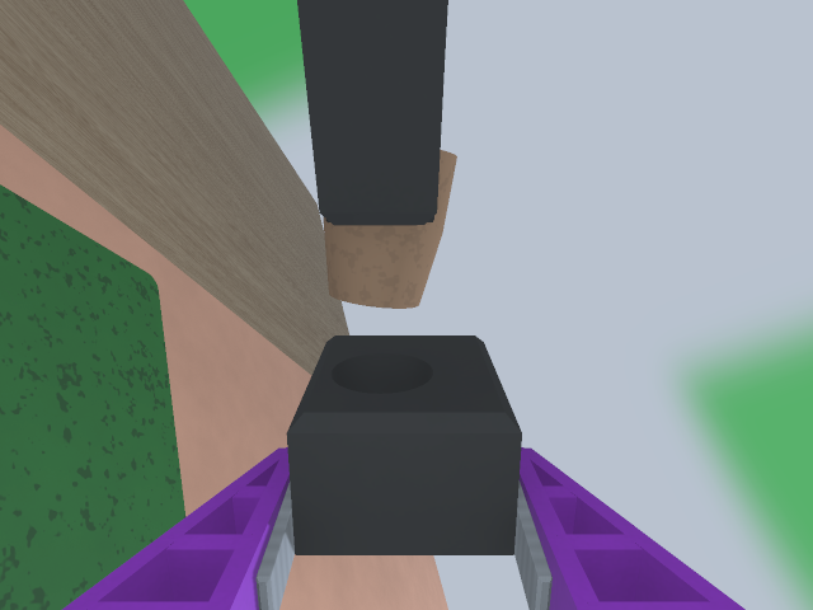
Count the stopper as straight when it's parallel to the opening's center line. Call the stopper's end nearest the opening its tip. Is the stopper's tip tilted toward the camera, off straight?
Yes.
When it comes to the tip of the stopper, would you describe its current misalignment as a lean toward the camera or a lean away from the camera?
Toward
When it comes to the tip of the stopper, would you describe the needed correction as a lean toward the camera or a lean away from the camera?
Away
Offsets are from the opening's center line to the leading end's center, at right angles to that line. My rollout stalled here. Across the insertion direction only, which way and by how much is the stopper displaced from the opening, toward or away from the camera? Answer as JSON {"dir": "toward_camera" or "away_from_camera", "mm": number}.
{"dir": "toward_camera", "mm": 10}
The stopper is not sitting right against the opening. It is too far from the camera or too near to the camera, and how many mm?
Too near to the camera, by 10 mm.
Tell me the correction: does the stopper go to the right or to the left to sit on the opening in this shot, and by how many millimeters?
To the right, 1 millimeter
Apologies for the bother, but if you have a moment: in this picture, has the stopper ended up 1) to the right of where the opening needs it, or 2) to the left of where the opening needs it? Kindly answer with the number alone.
2
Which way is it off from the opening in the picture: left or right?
Left
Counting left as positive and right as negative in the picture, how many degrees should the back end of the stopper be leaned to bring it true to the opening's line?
8°
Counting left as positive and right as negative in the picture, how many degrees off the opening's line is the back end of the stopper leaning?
-8°
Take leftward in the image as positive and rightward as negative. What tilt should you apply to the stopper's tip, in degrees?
-8°
